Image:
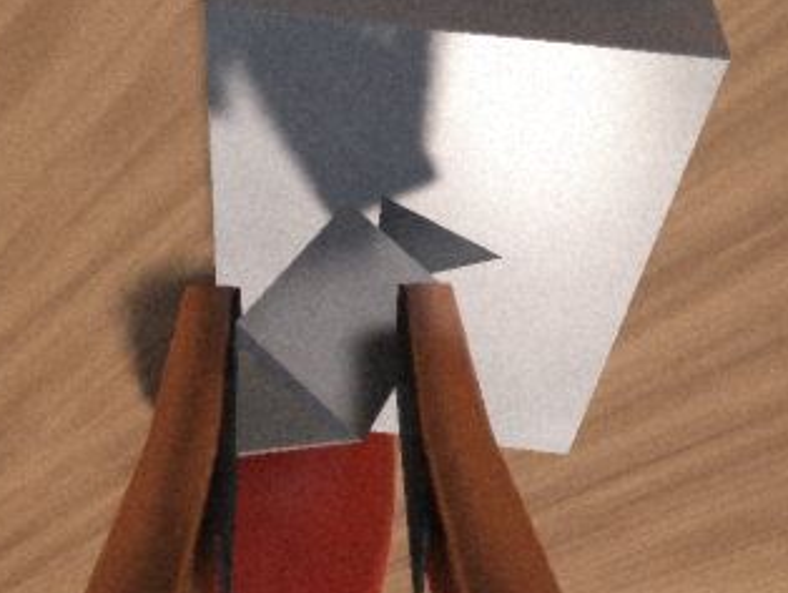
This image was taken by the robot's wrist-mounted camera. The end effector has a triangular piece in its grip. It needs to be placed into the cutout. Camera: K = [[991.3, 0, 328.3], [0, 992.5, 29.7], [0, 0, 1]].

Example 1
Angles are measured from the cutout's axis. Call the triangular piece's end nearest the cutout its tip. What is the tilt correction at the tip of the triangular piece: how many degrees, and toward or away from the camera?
21.9° toward the camera
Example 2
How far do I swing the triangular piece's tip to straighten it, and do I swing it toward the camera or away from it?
21.9°, toward the camera
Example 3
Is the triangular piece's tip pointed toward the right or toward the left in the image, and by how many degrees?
Toward the right, 18.3°
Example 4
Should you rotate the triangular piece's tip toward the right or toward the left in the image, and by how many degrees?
Toward the left, 18.3°
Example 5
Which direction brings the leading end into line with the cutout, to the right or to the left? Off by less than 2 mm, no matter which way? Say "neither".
Right
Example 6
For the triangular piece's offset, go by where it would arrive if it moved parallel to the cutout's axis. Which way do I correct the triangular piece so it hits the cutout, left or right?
right
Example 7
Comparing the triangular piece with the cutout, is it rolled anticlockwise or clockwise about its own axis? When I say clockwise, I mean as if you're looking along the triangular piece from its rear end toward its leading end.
Anticlockwise
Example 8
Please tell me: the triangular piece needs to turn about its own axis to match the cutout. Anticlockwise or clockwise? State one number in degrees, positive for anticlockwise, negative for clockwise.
-3.7
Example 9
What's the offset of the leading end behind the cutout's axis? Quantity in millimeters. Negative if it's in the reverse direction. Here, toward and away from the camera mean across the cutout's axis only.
-5.1
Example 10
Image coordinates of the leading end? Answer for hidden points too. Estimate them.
(380, 266)
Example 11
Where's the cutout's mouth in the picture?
(418, 248)
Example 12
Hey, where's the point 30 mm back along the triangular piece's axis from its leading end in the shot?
(294, 380)
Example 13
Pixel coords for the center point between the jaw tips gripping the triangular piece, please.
(319, 327)
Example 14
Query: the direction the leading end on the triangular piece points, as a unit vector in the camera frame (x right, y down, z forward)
[0.40, -0.27, 0.87]
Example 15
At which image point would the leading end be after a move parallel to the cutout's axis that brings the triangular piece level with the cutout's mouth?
(383, 225)
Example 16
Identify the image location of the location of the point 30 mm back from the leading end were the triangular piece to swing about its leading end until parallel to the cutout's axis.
(366, 456)
